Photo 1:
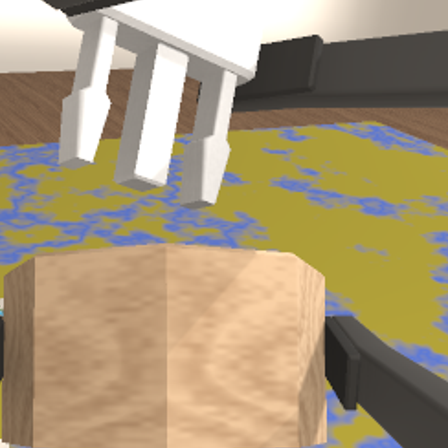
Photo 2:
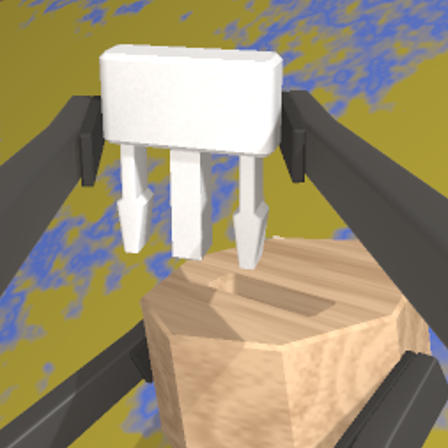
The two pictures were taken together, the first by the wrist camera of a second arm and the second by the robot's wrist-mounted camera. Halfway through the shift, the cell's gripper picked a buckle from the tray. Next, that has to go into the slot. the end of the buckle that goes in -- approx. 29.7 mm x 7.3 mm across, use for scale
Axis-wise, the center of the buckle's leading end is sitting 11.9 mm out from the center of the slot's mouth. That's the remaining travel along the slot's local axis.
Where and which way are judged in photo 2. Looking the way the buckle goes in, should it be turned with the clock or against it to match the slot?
With it

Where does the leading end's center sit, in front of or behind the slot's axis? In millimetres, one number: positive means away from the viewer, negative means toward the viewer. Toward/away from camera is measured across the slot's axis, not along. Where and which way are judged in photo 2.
-3.2

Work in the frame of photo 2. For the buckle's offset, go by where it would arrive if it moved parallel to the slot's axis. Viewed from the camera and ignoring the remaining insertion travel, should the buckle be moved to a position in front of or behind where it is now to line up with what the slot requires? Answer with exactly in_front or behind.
behind

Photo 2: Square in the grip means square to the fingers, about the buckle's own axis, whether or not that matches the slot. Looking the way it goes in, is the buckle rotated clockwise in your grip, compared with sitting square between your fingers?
Yes

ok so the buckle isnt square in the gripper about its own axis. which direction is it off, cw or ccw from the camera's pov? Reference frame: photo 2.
cw

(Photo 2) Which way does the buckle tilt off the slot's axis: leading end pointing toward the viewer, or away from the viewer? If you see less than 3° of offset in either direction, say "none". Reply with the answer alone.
Away

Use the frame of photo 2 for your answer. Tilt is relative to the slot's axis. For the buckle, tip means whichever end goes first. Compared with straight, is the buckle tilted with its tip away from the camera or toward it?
It's tilted with its tip away from the camera.
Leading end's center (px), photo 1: (138, 185)
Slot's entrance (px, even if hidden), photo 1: (175, 268)
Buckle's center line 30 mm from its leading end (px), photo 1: (169, 14)
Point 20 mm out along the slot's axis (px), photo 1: (175, 159)
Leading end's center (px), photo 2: (192, 252)
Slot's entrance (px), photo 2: (267, 293)
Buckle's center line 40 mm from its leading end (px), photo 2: (189, 56)
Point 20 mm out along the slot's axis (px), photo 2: (255, 199)
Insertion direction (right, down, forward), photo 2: [0.15, 0.97, 0.17]
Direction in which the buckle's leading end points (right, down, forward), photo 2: [0.03, 0.95, 0.30]
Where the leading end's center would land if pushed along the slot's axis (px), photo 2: (201, 308)
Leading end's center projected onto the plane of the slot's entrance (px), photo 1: (138, 255)
